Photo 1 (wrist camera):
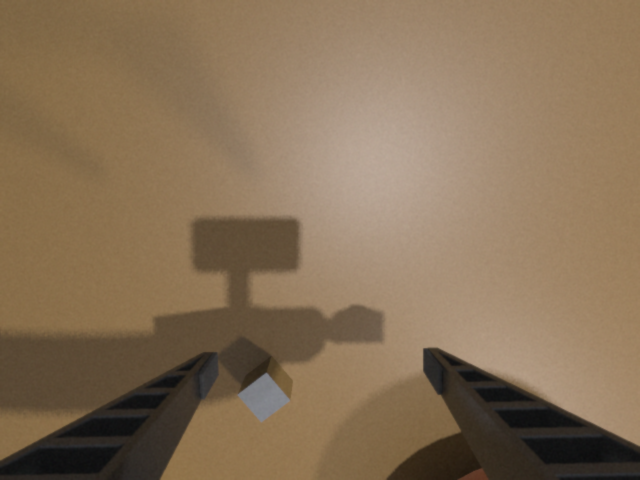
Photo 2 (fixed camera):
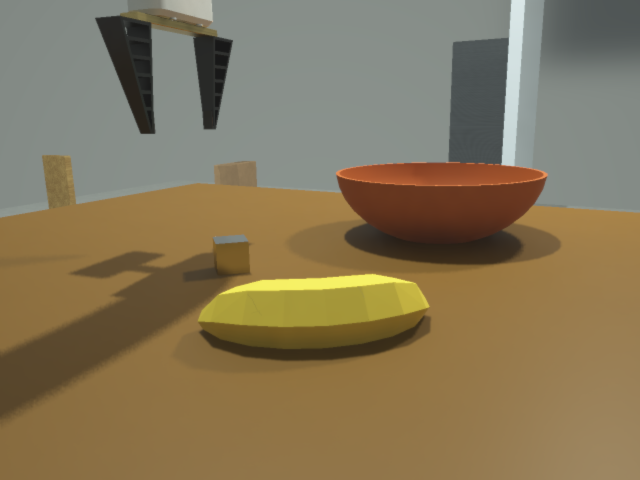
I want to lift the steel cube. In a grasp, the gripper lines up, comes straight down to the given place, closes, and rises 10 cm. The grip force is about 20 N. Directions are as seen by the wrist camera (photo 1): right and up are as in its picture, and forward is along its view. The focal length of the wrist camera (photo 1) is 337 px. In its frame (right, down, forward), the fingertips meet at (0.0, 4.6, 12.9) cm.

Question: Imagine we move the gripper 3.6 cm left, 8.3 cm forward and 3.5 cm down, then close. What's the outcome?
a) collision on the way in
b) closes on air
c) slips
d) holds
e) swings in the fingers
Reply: c

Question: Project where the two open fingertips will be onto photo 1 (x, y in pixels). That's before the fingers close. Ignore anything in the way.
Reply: (201, 369) and (325, 367)

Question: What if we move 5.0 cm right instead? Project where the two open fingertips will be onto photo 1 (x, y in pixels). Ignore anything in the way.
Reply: (348, 363) and (552, 359)

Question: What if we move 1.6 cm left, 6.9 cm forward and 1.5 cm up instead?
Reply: (226, 293) and (359, 291)

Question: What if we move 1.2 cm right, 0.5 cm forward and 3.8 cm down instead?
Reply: (252, 455) and (449, 451)

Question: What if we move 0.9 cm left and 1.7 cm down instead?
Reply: (195, 407) and (399, 403)

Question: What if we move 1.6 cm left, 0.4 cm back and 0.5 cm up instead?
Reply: (170, 352) and (381, 348)

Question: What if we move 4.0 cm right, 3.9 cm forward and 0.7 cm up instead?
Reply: (323, 320) and (479, 317)
